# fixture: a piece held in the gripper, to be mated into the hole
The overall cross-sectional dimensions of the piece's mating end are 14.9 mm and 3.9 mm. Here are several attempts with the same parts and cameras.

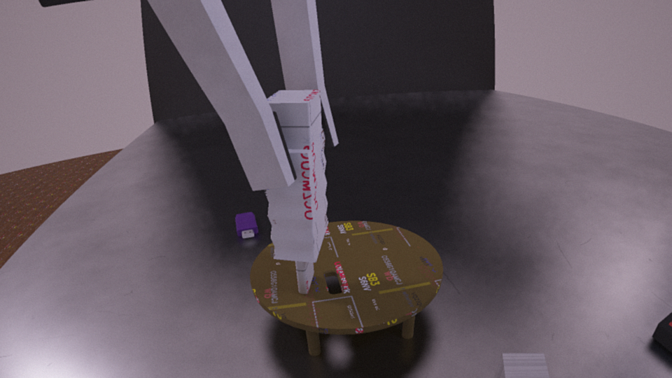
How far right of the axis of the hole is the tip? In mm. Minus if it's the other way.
-11.5
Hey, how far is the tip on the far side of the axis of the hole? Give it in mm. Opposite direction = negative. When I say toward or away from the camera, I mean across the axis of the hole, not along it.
-0.9
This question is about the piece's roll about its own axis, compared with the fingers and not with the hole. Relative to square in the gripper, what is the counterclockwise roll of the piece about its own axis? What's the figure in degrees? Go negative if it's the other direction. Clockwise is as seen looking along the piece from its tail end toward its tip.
+13.2
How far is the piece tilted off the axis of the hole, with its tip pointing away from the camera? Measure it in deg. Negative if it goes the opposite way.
+6.3
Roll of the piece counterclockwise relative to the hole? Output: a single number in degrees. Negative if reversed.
-18.5
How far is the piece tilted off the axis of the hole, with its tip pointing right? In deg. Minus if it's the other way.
-1.4
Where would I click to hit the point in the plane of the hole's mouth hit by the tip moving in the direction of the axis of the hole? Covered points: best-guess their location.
(306, 285)
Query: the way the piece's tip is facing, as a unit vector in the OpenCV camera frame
[0.02, 0.89, 0.45]

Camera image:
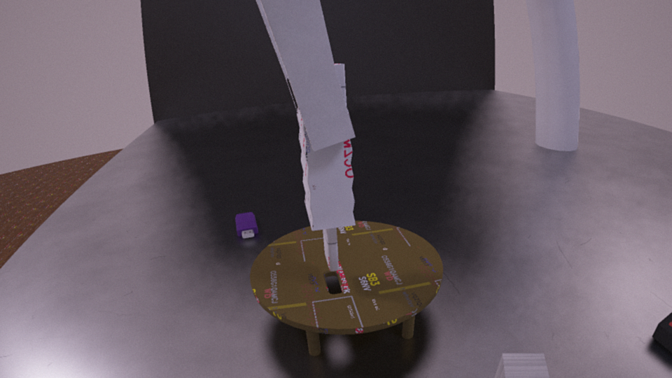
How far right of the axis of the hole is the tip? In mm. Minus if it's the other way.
0.0
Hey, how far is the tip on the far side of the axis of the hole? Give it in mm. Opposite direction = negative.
0.0
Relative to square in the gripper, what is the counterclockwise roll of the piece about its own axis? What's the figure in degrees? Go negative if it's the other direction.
0.0
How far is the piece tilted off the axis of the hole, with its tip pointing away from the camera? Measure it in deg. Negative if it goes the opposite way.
0.0
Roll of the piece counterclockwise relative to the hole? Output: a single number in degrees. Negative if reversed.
0.0
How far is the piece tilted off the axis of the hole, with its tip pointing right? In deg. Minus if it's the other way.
0.0
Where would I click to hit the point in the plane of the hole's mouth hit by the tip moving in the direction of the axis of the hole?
(333, 281)
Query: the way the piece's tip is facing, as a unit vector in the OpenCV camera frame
[0.06, 0.93, 0.36]

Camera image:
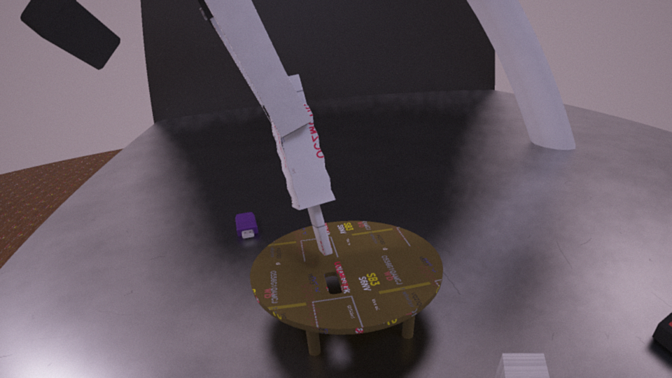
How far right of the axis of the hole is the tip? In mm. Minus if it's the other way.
-2.2
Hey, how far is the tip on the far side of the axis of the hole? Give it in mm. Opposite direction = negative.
+13.6
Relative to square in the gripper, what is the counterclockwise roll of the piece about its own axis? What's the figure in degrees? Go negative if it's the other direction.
+6.0
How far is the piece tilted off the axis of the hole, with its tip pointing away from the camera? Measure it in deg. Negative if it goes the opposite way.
-17.8
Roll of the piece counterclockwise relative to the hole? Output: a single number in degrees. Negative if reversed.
+6.0
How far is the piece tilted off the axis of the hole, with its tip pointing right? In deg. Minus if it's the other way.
+11.0
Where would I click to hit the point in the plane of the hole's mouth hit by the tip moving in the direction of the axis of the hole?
(327, 265)
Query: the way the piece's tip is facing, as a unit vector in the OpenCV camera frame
[0.26, 0.96, 0.06]

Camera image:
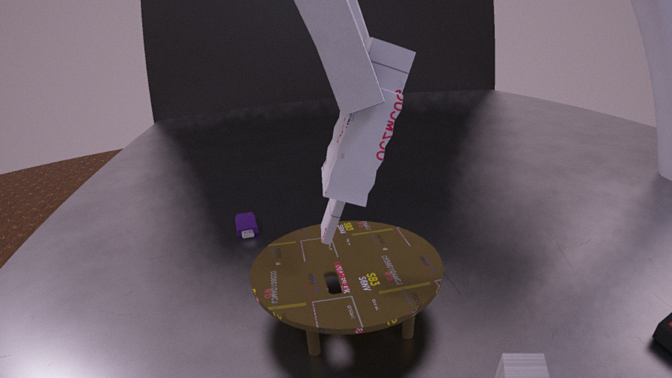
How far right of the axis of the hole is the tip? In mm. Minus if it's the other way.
-1.7
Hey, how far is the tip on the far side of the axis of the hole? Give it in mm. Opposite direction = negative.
+3.5
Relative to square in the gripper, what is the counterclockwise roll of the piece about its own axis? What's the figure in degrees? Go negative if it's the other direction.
+18.4
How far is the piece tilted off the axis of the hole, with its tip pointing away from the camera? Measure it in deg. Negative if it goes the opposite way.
+3.9
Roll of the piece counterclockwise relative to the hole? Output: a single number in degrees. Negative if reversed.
-6.2
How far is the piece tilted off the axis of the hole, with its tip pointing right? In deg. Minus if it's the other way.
-19.9
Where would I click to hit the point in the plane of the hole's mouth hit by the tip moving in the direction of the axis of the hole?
(329, 277)
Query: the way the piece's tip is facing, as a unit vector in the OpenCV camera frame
[-0.29, 0.88, 0.38]

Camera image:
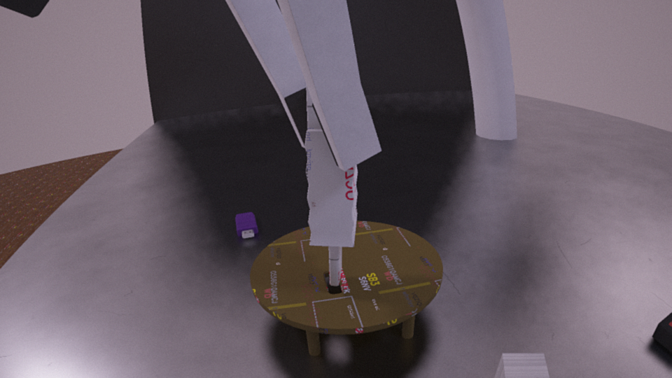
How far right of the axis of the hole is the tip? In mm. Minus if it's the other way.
+1.4
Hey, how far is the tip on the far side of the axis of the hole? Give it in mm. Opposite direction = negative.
-2.7
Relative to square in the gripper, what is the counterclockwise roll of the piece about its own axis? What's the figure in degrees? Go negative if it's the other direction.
-29.3
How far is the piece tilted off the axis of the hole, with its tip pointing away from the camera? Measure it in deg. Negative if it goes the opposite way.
+1.4
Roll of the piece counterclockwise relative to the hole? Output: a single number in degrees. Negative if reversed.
-15.6
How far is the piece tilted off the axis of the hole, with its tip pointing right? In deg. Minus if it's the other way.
-2.4
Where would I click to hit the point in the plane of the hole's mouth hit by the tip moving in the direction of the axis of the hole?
(336, 285)
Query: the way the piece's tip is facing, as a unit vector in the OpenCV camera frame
[0.02, 0.93, 0.38]

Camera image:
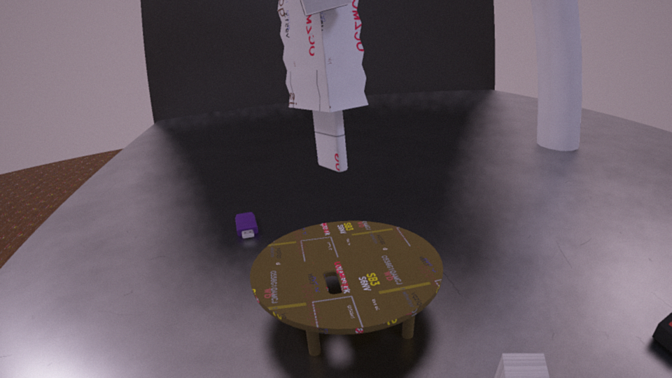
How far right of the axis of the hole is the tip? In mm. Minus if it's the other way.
+2.9
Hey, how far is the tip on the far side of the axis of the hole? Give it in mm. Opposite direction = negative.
-0.9
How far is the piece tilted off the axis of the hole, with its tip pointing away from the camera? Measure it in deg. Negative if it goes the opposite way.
+0.4
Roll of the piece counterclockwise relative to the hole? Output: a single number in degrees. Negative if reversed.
+25.5
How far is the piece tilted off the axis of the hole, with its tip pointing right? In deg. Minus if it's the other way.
+2.1
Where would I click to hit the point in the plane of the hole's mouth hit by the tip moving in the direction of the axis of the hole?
(339, 282)
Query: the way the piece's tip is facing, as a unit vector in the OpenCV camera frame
[0.09, 0.93, 0.36]

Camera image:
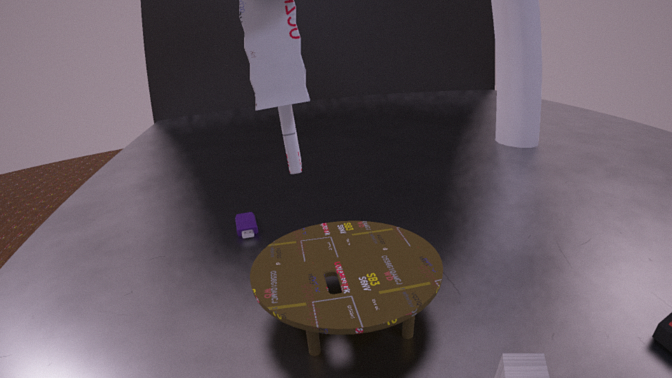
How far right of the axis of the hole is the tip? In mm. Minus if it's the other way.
-10.3
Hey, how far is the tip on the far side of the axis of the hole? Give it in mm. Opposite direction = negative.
-12.1
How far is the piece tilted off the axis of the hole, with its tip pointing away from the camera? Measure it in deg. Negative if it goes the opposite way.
+0.5
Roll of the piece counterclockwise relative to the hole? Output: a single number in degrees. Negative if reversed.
-3.5
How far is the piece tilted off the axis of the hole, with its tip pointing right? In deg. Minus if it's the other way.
+4.7
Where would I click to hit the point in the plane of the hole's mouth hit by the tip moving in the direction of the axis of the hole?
(310, 300)
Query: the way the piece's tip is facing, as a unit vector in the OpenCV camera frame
[0.14, 0.92, 0.37]
